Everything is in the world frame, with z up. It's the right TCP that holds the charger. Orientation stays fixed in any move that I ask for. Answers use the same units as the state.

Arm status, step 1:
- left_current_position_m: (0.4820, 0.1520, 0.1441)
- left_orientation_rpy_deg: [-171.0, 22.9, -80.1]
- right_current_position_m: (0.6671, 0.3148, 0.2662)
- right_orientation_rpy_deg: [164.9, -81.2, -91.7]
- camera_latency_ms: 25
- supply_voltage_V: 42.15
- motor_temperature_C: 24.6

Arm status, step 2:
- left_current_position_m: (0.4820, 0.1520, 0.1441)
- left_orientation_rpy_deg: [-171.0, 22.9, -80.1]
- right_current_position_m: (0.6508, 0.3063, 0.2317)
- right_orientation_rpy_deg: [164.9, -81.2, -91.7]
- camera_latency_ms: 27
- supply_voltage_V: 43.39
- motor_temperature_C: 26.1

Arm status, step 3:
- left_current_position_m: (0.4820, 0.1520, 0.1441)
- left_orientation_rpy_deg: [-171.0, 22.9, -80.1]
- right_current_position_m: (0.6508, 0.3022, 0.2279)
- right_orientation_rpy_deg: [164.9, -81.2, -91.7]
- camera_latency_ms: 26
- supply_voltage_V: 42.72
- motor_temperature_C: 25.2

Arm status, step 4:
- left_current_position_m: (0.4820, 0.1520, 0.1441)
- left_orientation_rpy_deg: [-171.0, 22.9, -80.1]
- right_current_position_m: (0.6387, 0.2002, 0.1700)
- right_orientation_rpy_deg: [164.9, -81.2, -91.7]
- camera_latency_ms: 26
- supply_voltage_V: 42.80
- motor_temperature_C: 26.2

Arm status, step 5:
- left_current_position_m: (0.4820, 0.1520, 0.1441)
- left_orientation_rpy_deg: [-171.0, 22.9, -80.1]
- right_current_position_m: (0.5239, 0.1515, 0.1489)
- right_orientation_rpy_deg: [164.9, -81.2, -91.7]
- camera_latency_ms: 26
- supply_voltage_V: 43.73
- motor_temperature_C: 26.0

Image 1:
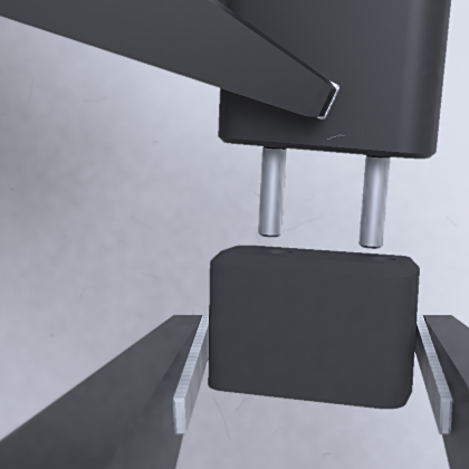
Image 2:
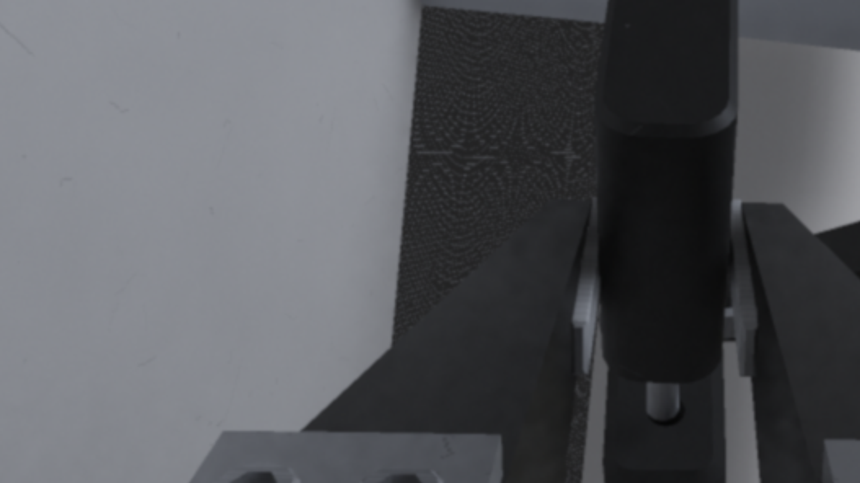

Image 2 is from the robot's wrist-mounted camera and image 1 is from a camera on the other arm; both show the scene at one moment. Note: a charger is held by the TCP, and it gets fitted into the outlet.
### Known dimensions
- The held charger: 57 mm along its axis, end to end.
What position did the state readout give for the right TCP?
(0.5239, 0.1515, 0.1489)
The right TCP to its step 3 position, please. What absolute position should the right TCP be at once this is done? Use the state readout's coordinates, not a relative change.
(0.6508, 0.3022, 0.2279)
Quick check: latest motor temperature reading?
26.0 C
